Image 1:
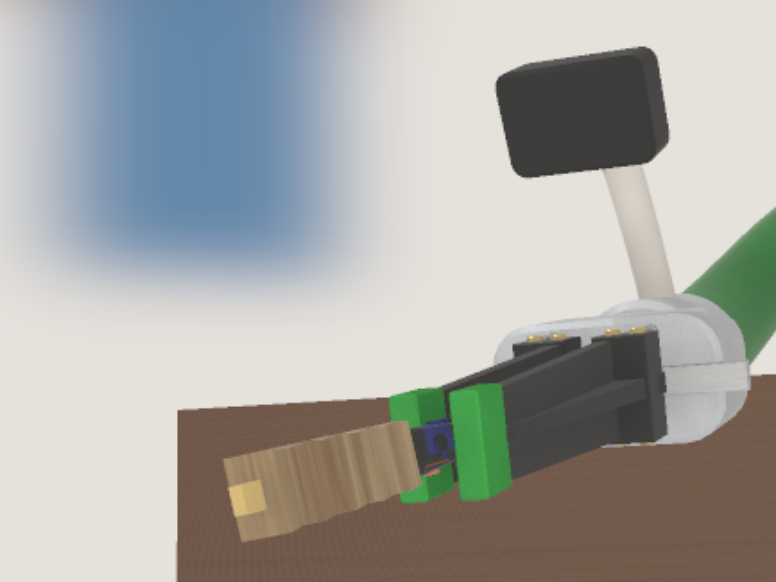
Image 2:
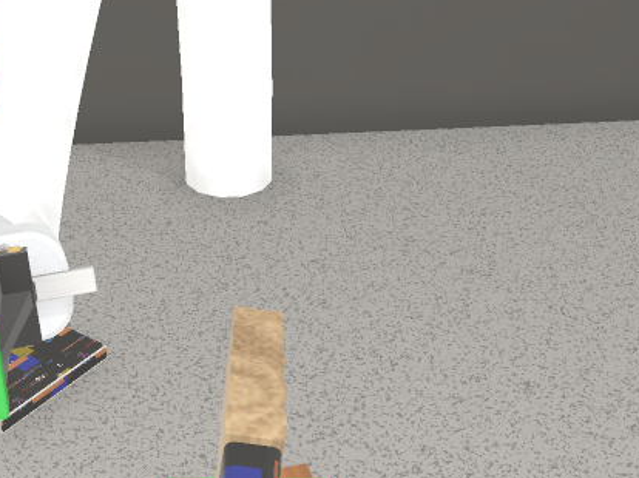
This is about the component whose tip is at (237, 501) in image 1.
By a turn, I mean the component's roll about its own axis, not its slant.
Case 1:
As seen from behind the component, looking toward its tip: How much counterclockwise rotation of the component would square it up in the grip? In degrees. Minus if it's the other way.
8
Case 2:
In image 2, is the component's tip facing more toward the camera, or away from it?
Away
